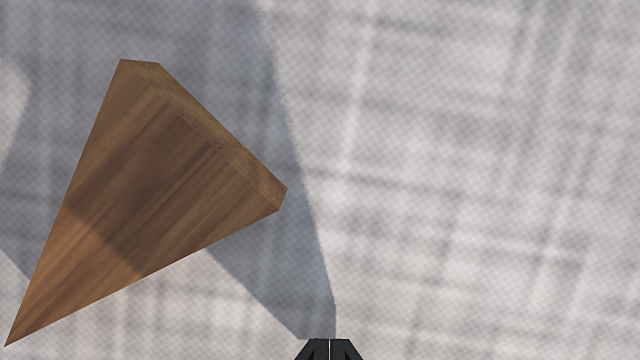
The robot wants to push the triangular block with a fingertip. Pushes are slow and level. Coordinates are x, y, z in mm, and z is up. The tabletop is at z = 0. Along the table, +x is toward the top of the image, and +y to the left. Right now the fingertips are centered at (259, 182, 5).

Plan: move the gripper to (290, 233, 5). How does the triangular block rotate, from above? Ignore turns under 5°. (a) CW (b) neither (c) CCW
a
